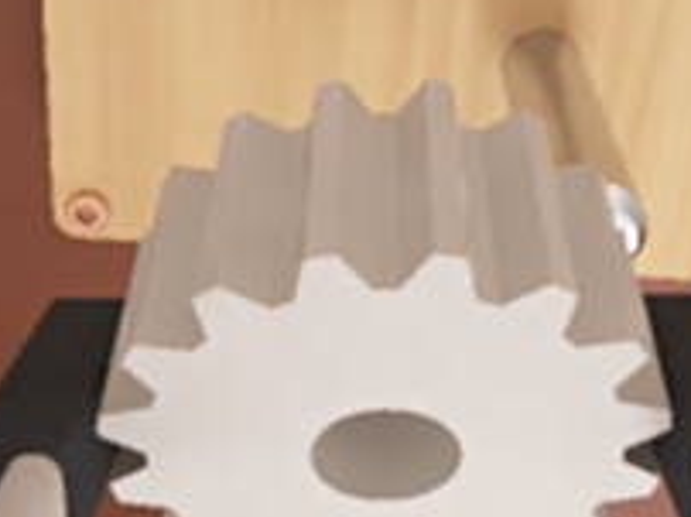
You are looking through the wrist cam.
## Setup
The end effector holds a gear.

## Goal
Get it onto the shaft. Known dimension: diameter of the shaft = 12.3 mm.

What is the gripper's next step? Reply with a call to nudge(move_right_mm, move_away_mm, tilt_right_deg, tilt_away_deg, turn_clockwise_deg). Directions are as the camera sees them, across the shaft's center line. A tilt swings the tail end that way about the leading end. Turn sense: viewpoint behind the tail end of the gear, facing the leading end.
nudge(22.8, 4.0, 2, -11, 0)
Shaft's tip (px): [596, 241]
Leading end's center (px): [385, 273]
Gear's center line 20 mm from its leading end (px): [386, 431]
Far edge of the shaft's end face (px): [600, 273]
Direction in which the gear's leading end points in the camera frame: [-0.02, -0.62, 0.79]
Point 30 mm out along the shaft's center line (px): [656, 430]
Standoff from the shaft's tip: 5.7 mm
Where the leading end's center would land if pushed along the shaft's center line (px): [384, 243]
